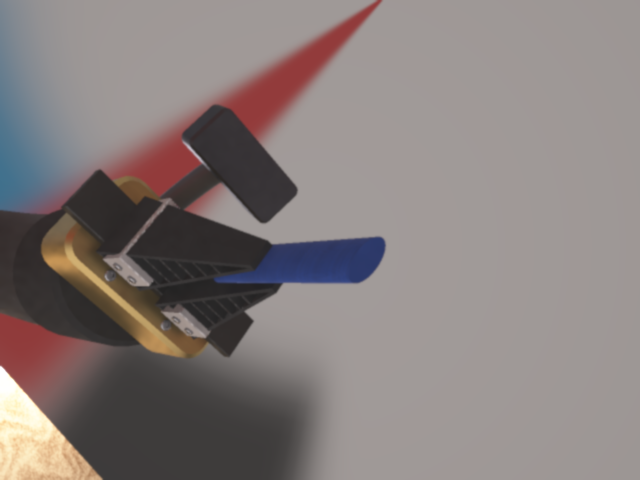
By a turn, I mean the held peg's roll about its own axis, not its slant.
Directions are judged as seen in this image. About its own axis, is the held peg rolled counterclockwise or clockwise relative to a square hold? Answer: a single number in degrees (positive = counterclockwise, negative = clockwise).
-9.3
